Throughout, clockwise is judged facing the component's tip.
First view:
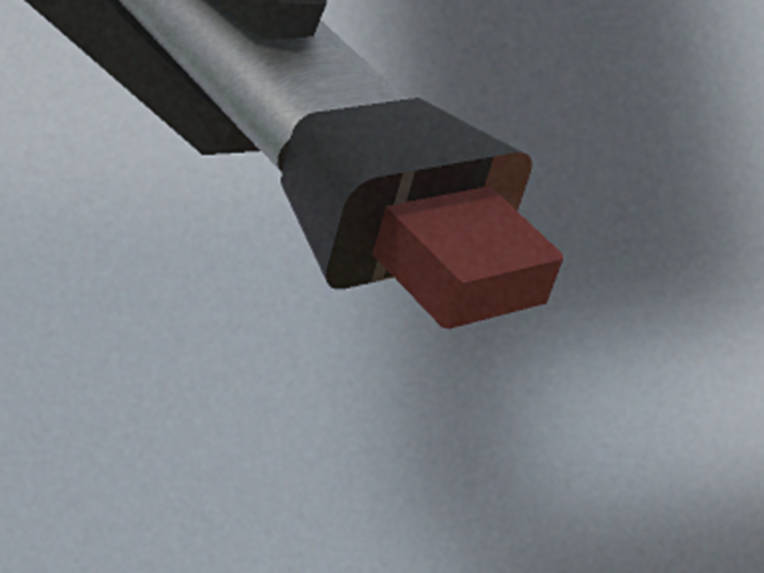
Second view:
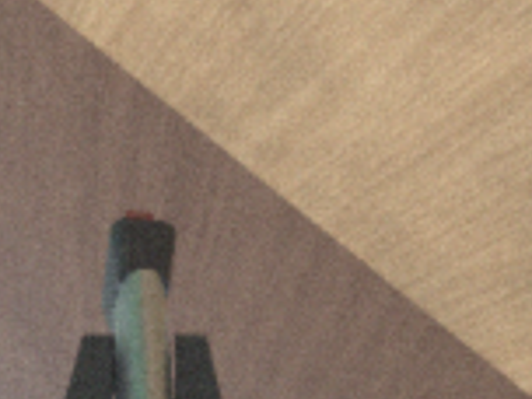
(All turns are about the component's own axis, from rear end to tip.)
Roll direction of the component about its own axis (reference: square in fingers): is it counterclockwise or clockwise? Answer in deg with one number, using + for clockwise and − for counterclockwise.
-8
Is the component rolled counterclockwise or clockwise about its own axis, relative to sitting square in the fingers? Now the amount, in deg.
8 deg counterclockwise
